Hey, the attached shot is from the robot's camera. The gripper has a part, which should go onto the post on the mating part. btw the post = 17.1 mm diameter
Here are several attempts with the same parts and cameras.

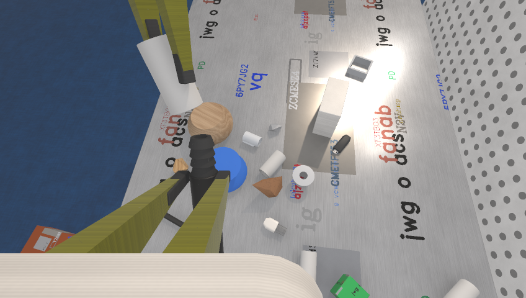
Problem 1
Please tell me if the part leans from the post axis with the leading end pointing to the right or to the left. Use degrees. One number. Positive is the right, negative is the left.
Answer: +19
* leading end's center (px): x=187, y=108
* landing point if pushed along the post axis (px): x=189, y=132
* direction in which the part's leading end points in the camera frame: [0.31, 0.86, 0.40]

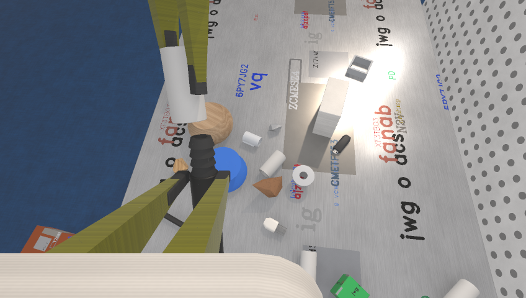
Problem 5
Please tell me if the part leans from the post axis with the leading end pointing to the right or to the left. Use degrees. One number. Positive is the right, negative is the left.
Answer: +3
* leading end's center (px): x=189, y=120
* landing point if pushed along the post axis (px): x=191, y=134
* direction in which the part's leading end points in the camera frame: [0.06, 0.96, 0.28]
